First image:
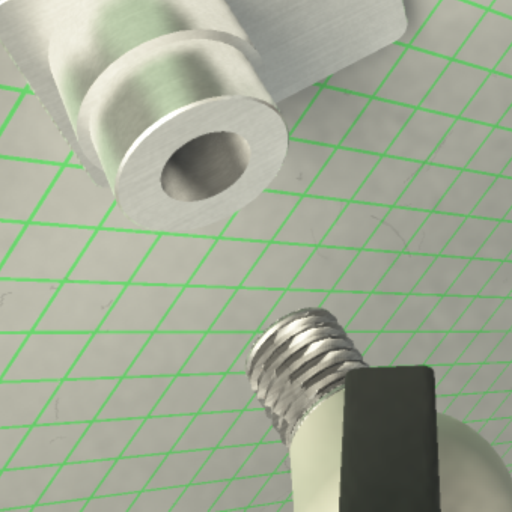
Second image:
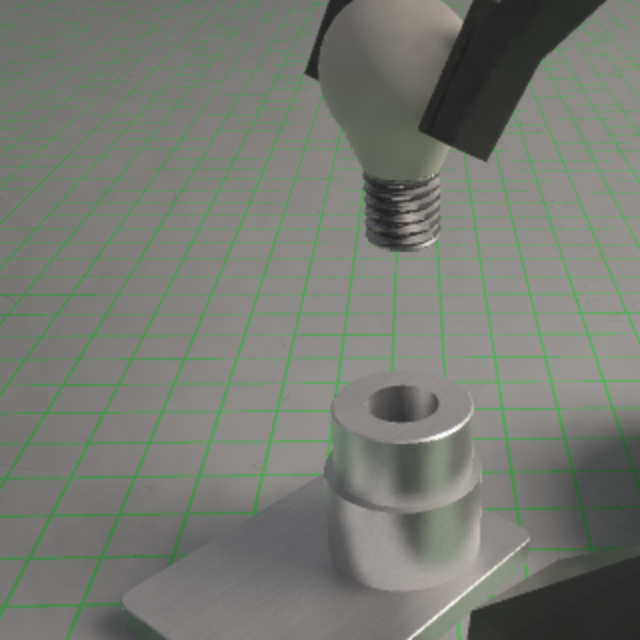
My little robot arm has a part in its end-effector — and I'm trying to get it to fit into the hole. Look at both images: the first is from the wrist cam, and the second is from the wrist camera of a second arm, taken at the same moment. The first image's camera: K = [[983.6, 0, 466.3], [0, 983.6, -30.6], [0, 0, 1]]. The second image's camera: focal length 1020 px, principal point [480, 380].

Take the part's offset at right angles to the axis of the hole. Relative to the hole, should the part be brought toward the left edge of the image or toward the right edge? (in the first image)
It should be brought toward the right edge.
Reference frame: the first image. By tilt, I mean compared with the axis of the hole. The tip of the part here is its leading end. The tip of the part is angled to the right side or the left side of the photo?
It is angled to the left side.
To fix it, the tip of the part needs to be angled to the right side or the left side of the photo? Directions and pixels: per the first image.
It needs to be angled to the right side.
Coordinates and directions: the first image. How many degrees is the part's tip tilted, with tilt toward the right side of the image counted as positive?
-5°
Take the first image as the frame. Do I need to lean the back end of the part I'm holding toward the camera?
No.
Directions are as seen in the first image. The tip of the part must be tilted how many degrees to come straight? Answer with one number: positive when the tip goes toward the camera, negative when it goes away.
+3°
